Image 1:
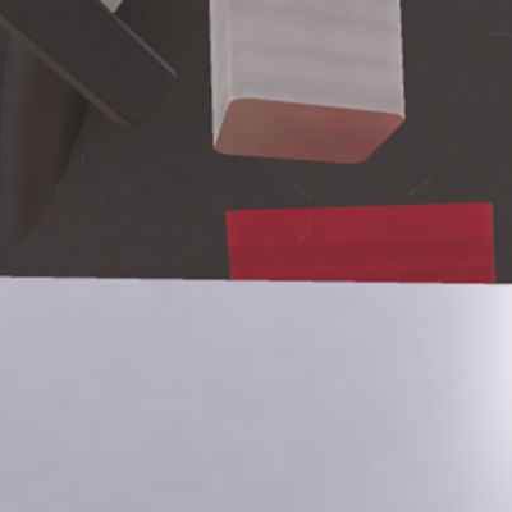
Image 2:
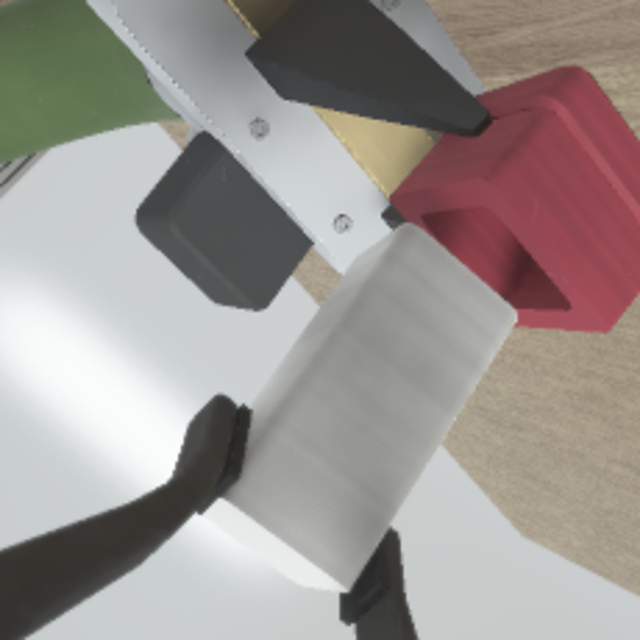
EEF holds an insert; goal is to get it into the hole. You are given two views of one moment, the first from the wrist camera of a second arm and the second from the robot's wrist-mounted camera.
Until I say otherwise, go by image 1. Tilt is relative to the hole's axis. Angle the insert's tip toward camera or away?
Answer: away
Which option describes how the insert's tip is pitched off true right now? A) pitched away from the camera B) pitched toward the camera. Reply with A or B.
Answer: B
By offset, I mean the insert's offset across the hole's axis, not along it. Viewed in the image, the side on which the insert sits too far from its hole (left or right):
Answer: Left
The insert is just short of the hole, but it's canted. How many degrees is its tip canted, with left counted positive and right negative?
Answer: +2°
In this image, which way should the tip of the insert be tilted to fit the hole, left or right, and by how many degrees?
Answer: Right, 2 degrees
